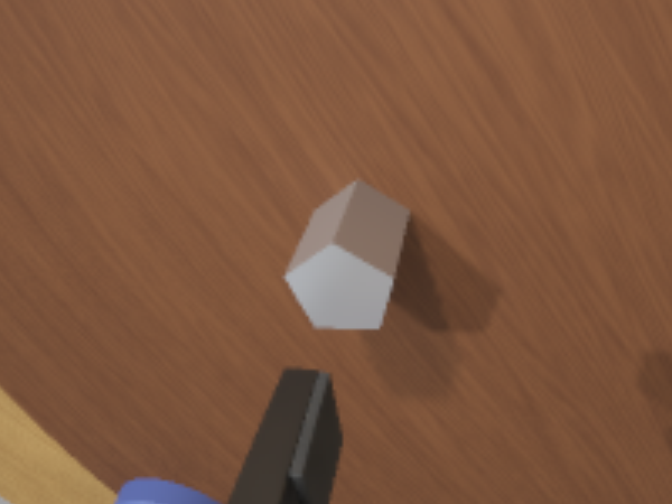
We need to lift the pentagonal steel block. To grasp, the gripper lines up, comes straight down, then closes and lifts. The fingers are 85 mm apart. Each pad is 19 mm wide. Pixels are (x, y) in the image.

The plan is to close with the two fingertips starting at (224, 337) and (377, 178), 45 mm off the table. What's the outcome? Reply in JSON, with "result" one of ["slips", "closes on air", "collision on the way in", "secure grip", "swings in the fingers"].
{"result": "closes on air"}
